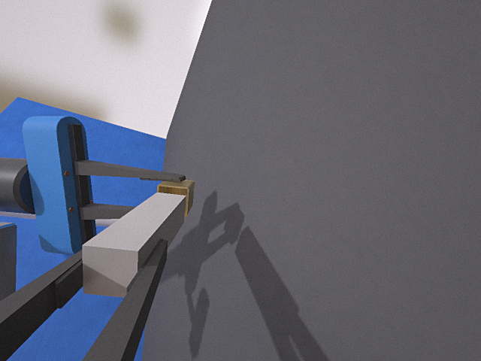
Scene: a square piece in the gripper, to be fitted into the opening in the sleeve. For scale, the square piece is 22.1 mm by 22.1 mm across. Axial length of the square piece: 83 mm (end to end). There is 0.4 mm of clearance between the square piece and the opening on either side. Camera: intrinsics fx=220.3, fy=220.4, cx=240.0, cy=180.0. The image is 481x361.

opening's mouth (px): (172, 201)
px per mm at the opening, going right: 1.2
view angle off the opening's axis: 23 degrees
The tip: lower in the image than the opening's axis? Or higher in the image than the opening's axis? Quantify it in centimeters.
lower, 0.21 cm
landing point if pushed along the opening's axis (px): (174, 203)
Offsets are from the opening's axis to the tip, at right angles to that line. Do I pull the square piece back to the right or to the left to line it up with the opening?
left
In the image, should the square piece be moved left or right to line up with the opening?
Left
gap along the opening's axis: 1.06 cm
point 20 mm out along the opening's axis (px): (165, 209)
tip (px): (170, 207)
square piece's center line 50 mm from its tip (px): (143, 236)
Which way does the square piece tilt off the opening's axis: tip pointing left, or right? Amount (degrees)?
right, 2 degrees
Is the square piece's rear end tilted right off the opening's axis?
no
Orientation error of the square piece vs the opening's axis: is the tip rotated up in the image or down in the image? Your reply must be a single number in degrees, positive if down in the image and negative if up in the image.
0
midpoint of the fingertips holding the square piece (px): (138, 245)
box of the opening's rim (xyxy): [157, 186, 187, 215]
